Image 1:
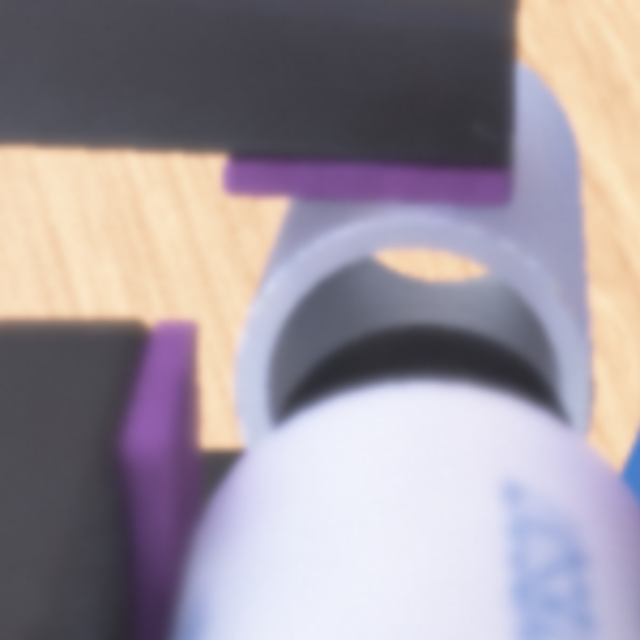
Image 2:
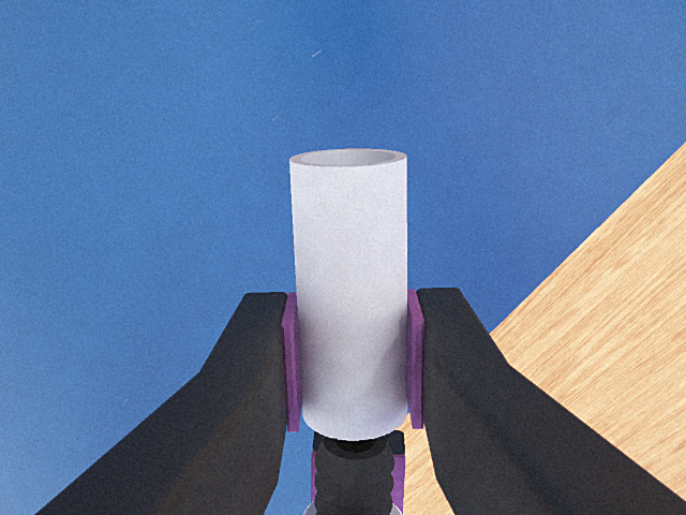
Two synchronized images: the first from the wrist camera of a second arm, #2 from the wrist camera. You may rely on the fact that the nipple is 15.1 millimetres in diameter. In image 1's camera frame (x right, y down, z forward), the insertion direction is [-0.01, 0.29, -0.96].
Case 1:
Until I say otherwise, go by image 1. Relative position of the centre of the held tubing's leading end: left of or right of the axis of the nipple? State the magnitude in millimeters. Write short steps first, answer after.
Leading end at [413, 391], nipple at [423, 435]
Gap along the axis ≈ 6.3 mm
Pushed straight on, it lands at [413, 437]
Its miss has a component of 10.2 px left
Scale that way ≈ 19.97 px/mm
Offset = 10.2 / 19.97 = 0.5 mm
=> 0.5 mm left

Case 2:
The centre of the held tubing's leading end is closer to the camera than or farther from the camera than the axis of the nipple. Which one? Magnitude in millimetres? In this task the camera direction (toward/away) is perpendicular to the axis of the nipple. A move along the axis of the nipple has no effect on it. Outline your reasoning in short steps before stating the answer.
Image 1: leading end at [413, 391], nipple at [423, 435]
Image 2: leading end at [355, 412], nipple at [355, 440]
Let g be the gap along the axis, d the offset away from image 1's camera, and s the offset to the right in image 1
s ≈ -0.5 mm
In image 1 it looks 2.3 mm out along the axis: 0.38 g - 0.92 d = 2.3
In image 2 it looks 4.9 mm out along the axis: 0.82 g + 0.57 s = 4.9
Solving: g = 6.3 mm, d = 0.1 mm
=> 0.1 mm farther

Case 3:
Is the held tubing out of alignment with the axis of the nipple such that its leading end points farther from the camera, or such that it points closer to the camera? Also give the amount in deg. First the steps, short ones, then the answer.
Leading end at [413, 391]
30 mm back along its center line: [434, 236]
If it were straight, that would be at [413, 216]
The difference has a component of 20.5 px farther from the camera
At about 15.07 px/mm, that's 20.5 / 15.07 = 1.4 mm
Its tail end leans asin(1.4 / 30) = 3° that way, so its leading end points closer to the camera
=> 3° closer

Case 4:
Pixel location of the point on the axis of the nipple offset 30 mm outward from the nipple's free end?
[422, 245]

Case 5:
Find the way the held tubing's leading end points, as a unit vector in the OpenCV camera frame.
[-0.06, 0.25, -0.97]

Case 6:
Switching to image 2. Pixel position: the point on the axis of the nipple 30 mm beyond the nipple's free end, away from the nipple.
[358, 290]

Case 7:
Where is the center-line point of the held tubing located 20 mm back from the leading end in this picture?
[352, 309]

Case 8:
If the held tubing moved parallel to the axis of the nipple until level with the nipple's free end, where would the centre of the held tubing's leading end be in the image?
[354, 441]
